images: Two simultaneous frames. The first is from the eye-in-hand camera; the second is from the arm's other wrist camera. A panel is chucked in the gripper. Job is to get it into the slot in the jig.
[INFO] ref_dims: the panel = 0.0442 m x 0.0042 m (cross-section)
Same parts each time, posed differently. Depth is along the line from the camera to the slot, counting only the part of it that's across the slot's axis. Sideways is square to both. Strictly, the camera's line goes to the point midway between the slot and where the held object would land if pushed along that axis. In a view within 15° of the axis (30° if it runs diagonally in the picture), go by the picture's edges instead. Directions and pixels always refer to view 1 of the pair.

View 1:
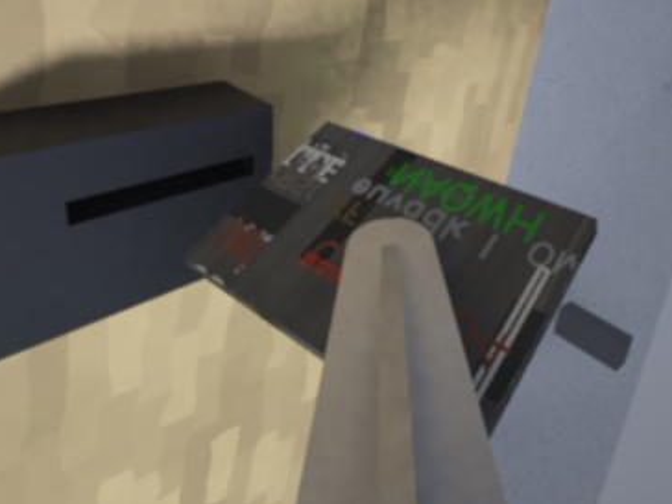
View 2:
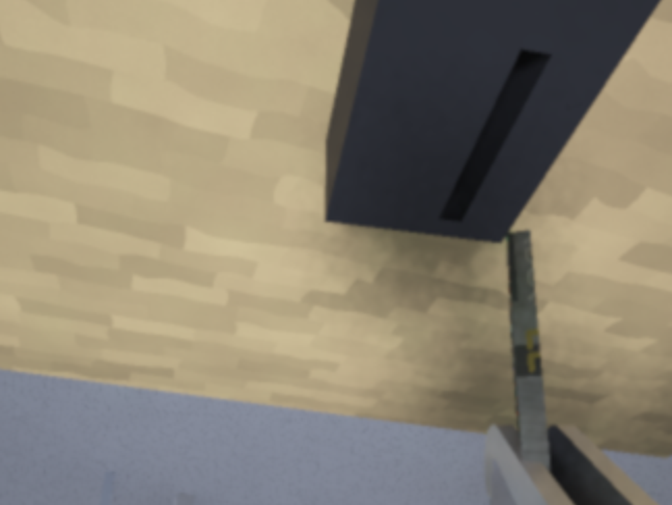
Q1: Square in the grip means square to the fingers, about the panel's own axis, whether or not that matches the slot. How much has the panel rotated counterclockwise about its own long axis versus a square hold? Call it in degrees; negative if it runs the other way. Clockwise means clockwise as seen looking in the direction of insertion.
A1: 16

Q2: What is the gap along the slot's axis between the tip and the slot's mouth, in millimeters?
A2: 27.7 mm

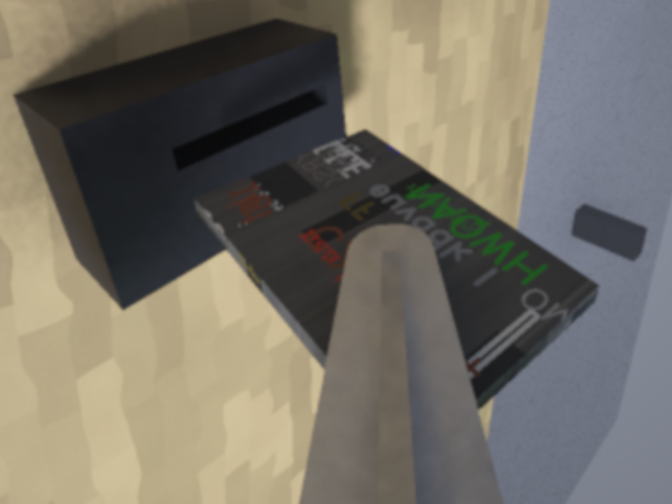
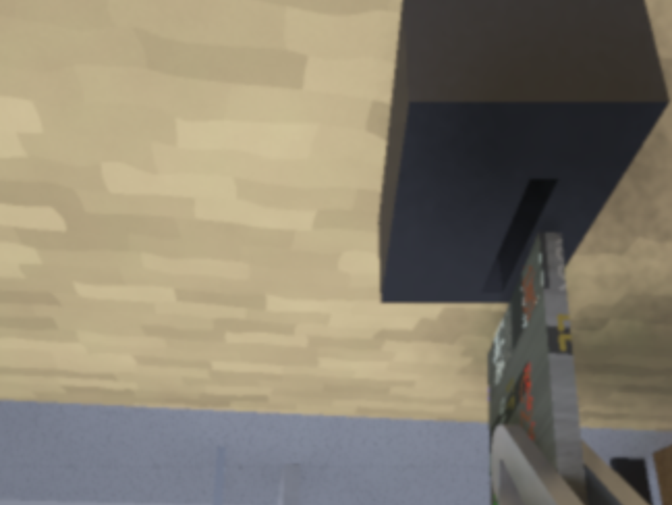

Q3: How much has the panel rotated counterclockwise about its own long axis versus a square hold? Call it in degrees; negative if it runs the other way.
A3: 0

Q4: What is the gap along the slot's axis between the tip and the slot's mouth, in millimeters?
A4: 19.8 mm

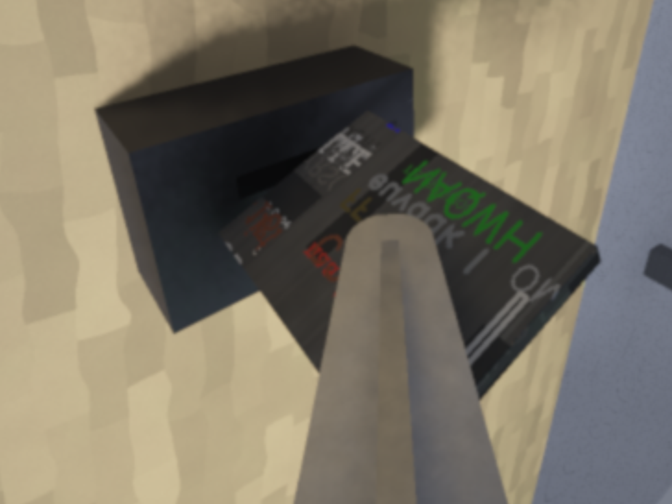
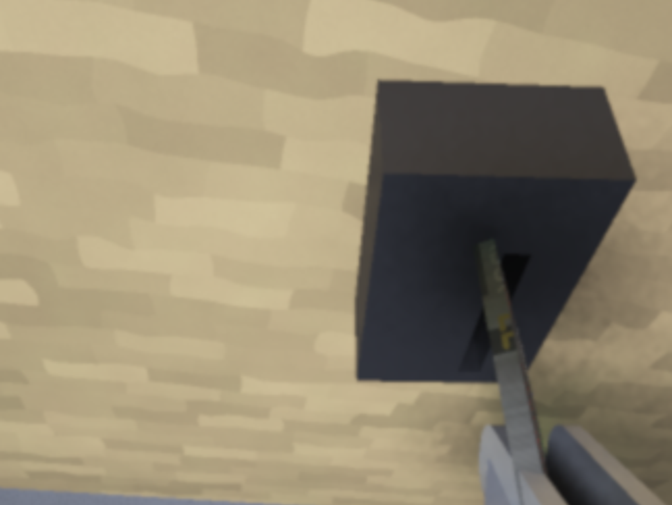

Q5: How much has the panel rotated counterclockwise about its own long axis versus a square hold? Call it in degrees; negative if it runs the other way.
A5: 23

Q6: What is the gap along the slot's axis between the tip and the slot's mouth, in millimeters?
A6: 3.6 mm

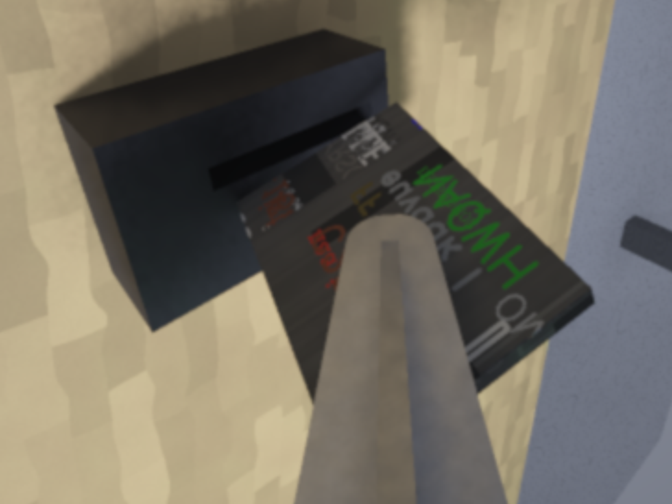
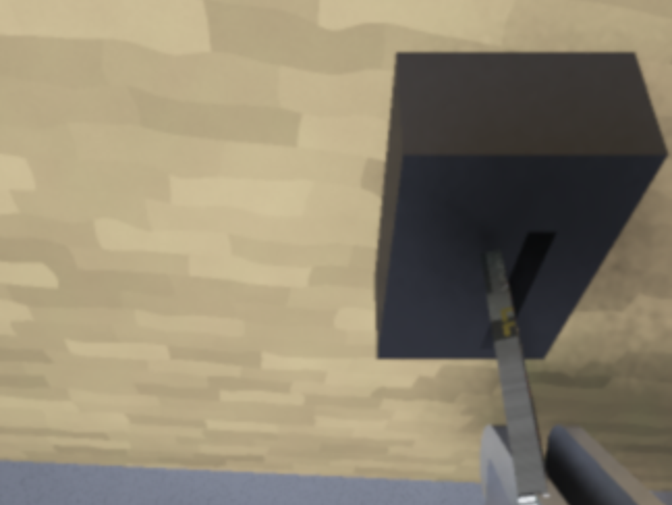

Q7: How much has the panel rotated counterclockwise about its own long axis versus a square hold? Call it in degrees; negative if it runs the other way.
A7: 21

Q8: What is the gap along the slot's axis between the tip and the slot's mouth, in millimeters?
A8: 7.0 mm
